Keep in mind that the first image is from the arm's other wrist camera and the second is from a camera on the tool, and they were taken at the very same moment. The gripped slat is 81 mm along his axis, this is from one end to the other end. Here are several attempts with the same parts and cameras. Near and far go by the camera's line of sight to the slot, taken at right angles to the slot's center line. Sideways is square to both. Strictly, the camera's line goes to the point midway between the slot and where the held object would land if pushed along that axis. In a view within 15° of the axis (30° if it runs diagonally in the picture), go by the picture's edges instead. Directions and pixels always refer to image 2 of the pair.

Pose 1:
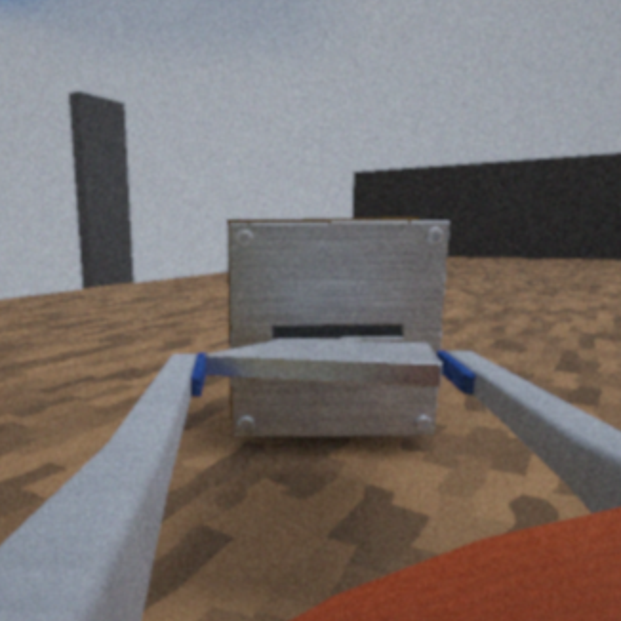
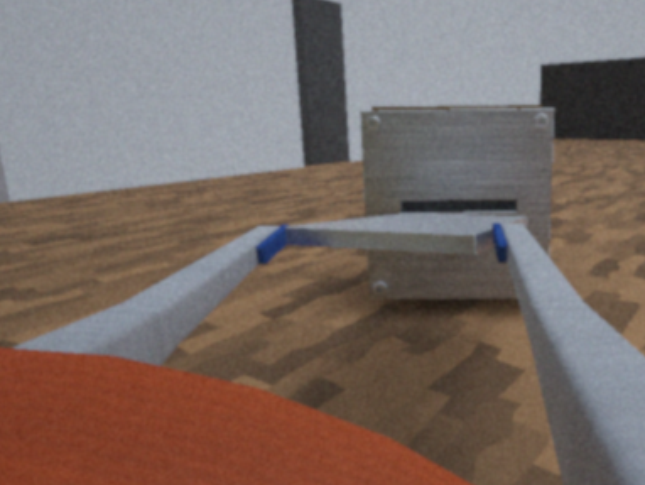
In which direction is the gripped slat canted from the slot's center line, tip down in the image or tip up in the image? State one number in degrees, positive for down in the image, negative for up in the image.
8

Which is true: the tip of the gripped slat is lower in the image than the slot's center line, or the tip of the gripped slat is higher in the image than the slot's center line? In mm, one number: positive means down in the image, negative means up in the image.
2.1

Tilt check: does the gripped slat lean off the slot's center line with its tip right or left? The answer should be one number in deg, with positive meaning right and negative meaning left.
17

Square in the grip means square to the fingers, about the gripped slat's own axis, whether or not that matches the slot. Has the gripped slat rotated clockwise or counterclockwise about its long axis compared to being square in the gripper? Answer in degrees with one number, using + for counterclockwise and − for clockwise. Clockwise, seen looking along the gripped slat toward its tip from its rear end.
-1

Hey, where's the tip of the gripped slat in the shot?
(464, 220)

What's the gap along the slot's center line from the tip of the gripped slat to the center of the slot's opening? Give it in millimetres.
Unclear at this size: about 12 to 34 mm. A closer look would help.

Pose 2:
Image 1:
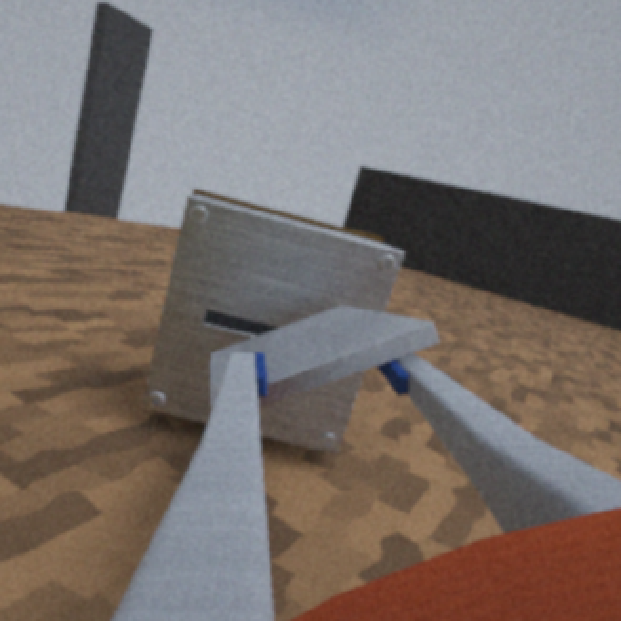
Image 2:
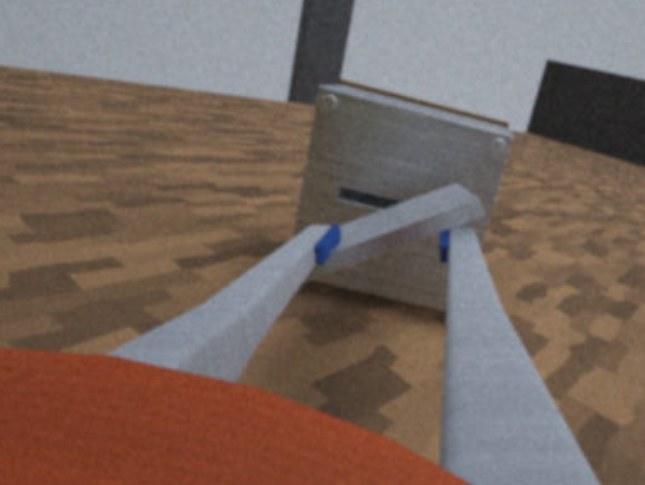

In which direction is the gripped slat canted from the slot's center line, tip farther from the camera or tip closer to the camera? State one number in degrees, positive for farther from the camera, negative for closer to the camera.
10

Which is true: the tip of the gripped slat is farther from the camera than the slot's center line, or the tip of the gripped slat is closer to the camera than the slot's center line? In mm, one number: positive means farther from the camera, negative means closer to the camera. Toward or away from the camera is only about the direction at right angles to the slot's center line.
-3.1

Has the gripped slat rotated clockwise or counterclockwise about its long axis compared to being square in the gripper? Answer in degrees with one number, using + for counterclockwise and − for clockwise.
19

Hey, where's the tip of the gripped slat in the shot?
(400, 209)

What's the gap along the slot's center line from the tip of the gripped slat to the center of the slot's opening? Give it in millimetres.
Unclear at this size: about 5 to 27 mm. A closer look would help.

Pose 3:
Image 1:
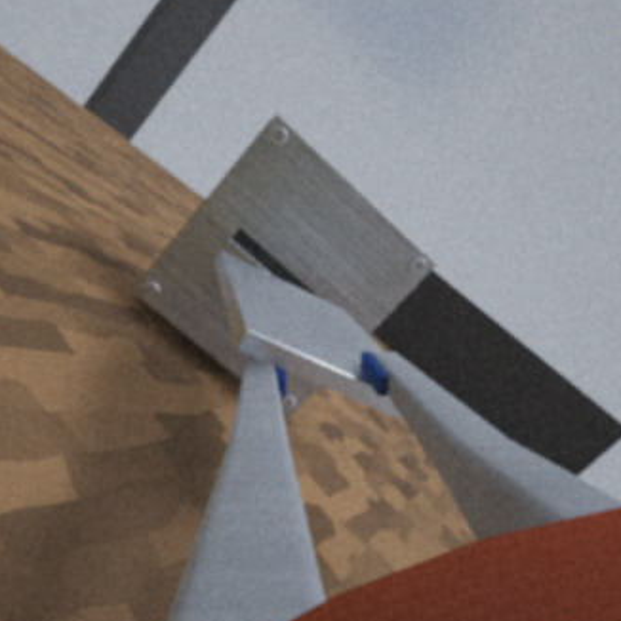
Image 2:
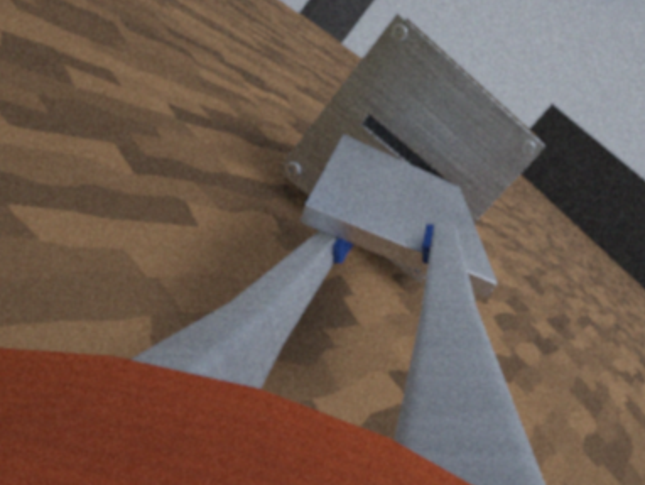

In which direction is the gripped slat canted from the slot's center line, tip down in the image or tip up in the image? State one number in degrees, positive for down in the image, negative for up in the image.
-5

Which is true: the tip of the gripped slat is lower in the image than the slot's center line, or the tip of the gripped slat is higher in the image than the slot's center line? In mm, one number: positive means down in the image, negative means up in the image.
0.7

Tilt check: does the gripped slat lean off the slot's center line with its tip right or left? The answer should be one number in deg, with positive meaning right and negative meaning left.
-6

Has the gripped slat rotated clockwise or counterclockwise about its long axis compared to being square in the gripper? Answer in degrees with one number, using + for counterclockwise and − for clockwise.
-28

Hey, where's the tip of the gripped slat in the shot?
(400, 166)

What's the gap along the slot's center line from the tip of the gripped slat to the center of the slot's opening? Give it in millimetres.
Unclear at this size: about 11 to 33 mm. A closer look would help.

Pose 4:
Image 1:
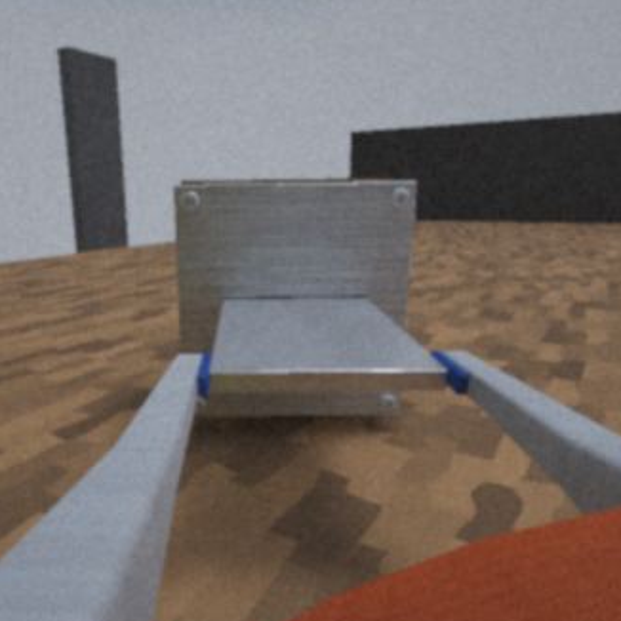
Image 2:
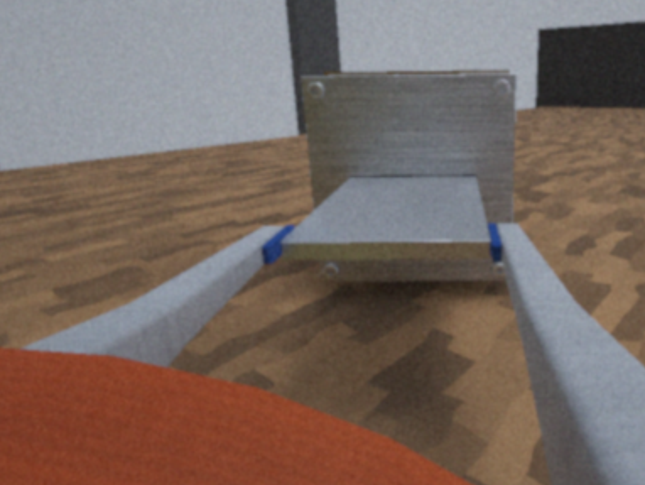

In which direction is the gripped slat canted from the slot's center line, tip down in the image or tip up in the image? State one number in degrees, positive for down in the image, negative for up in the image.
0

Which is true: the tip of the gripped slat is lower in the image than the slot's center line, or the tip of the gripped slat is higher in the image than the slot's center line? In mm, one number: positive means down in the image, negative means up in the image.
0.0

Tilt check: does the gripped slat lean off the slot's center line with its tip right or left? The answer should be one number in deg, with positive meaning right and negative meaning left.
0

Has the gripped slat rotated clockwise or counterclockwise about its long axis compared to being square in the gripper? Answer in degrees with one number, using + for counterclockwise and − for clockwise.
0

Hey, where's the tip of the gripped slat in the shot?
(413, 182)

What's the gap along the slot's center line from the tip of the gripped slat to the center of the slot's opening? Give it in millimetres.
Unclear at this size: about 0 to 14 mm. A closer look would help.
